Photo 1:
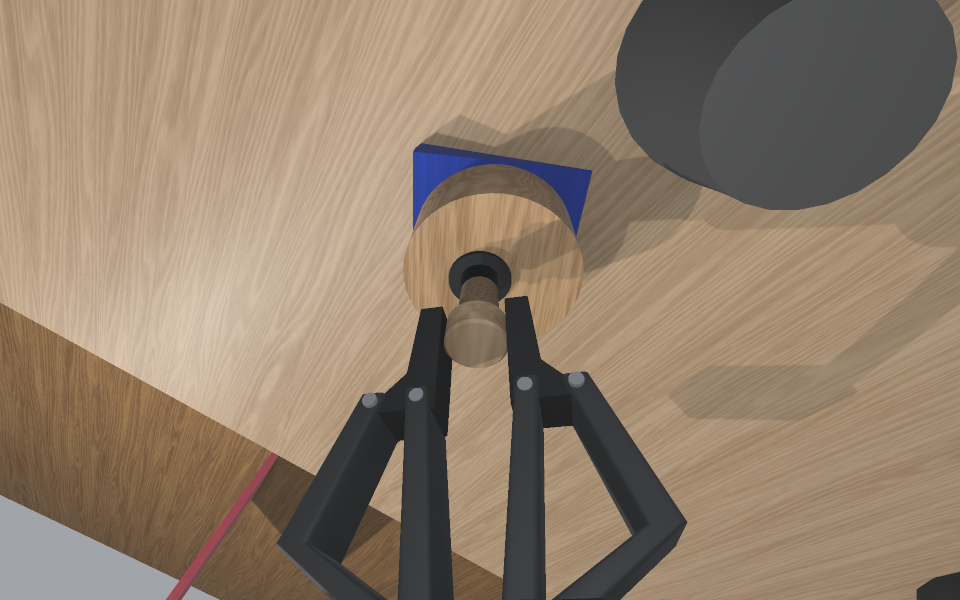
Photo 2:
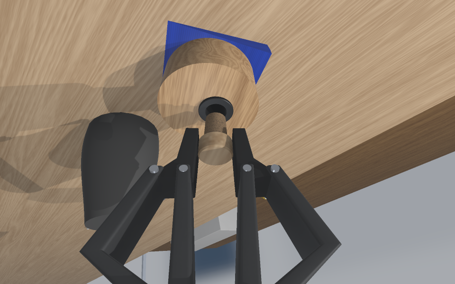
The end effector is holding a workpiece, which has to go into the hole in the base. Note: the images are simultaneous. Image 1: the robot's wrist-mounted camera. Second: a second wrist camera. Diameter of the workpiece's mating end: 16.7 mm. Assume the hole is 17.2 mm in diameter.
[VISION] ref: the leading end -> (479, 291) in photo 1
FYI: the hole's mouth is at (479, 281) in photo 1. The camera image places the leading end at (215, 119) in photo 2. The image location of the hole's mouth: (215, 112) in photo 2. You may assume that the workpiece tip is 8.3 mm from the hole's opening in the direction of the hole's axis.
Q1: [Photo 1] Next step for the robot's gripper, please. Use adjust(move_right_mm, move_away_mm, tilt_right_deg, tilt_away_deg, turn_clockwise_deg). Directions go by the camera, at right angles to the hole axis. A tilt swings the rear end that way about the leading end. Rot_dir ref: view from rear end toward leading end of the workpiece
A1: adjust(-0.2, 0.1, 0, 0, 0)
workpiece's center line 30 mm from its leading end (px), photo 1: (476, 338)
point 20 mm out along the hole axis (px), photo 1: (478, 308)
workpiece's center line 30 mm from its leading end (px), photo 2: (215, 151)
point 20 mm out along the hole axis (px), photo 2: (215, 130)
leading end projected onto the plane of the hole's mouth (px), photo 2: (215, 112)
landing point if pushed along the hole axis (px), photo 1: (480, 281)
